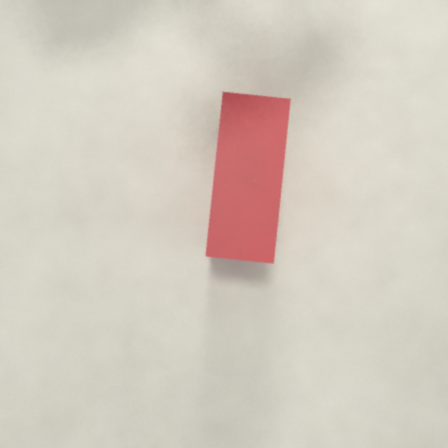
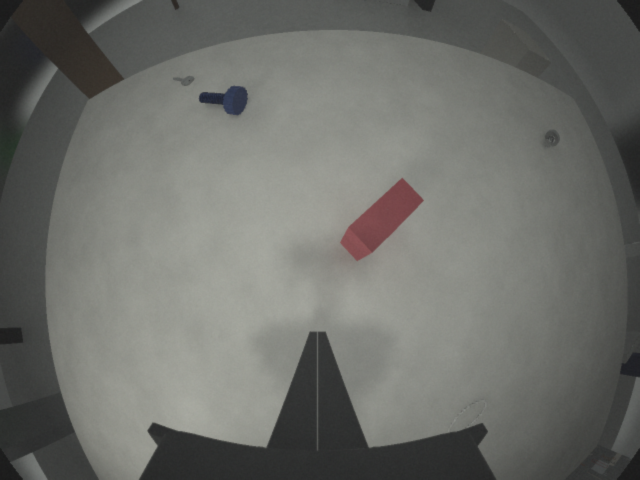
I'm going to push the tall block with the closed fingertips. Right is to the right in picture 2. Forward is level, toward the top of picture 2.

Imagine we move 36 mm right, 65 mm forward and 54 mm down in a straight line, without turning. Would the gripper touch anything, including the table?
Yes
